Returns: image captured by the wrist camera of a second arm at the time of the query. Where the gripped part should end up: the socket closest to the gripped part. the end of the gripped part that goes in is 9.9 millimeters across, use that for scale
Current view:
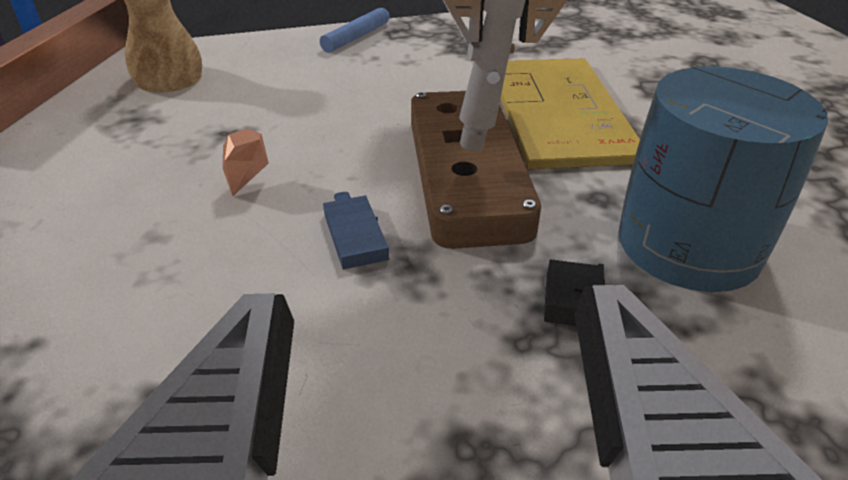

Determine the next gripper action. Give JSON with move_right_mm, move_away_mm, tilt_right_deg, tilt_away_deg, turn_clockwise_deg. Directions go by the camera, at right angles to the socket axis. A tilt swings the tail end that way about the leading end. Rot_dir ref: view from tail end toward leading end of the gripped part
{"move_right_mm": -2.6, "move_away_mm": -1.1, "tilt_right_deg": -8, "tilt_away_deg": 0, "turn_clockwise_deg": 0}
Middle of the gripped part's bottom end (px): (471, 145)
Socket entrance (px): (464, 168)
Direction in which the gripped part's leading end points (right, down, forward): [-0.16, 0.76, 0.63]
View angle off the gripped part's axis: 59°

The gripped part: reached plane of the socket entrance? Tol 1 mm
No
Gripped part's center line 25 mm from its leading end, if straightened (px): (474, 90)
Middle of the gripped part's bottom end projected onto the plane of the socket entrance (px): (470, 167)
